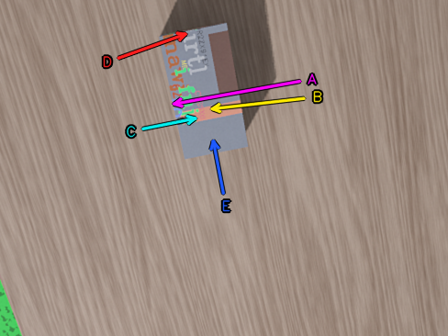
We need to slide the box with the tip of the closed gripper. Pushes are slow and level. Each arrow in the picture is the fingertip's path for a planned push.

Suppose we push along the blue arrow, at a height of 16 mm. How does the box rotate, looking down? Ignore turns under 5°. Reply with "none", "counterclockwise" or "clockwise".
none

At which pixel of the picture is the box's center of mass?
(203, 90)

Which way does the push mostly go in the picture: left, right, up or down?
up

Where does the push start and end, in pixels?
From (223, 193) to (213, 141)
